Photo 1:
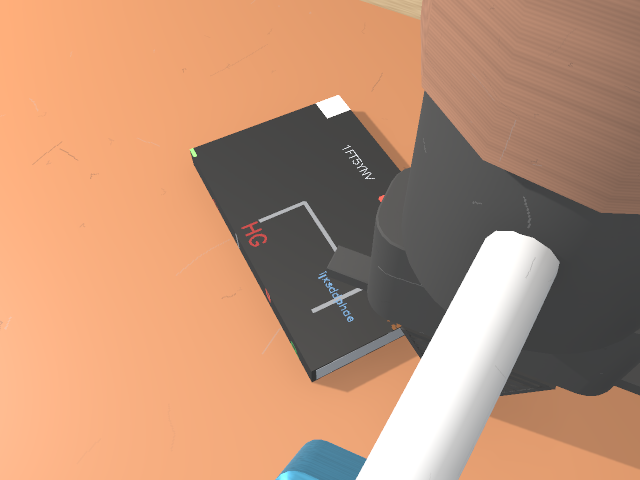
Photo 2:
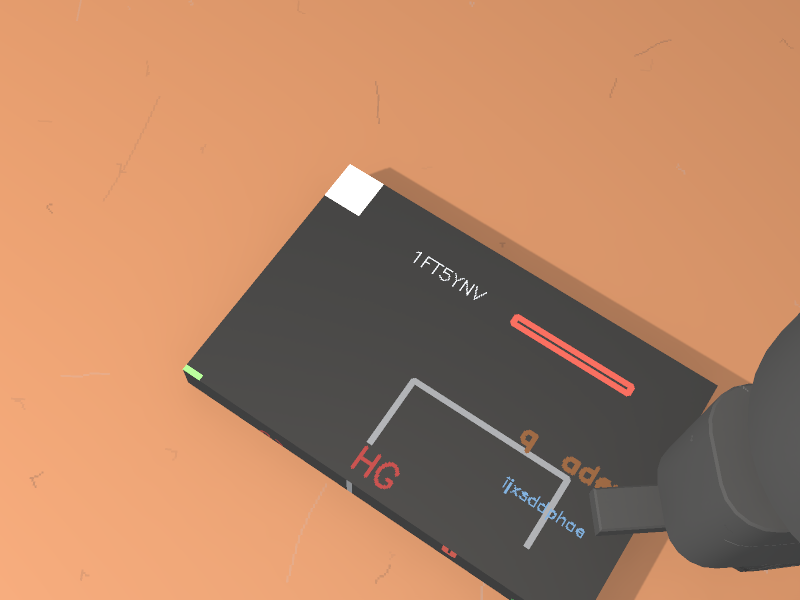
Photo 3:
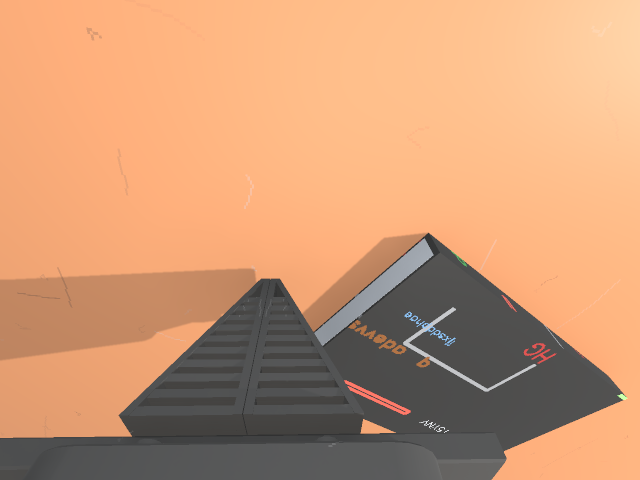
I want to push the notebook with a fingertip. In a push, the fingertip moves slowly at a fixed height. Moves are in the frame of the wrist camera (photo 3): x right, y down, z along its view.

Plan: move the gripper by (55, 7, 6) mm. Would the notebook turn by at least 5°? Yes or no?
Yes

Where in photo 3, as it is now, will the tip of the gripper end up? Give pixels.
(421, 312)

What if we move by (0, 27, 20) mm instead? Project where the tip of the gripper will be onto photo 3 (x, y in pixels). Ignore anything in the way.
(279, 352)

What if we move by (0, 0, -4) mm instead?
(270, 299)

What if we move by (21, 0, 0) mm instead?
(331, 297)
